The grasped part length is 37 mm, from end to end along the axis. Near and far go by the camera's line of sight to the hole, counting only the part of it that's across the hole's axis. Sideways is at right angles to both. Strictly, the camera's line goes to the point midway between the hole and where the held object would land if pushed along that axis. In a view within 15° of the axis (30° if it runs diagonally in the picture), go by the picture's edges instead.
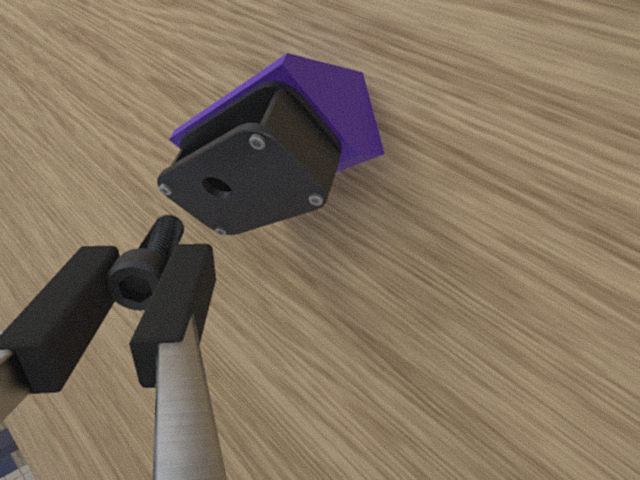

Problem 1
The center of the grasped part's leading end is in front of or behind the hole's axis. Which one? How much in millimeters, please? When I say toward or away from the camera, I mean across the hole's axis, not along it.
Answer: Behind, 7 mm

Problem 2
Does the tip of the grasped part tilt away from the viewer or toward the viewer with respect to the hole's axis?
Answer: Away

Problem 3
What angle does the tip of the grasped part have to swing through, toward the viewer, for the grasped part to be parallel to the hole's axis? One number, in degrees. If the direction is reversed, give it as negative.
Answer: +35

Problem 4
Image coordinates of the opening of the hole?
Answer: (217,188)

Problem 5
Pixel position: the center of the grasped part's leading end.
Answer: (170,226)

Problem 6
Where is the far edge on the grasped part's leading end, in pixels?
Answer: (164,237)

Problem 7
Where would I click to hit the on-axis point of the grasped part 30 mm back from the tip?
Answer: (143,274)

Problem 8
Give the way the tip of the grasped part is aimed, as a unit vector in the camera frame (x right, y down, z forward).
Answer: [-0.09, -0.46, 0.88]

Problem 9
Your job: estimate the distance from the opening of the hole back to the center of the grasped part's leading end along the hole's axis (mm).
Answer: 18 mm

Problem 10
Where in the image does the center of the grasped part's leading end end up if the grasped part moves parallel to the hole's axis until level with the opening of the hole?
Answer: (191,186)

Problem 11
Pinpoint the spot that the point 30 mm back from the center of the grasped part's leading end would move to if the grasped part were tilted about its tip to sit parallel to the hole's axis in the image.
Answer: (126,306)
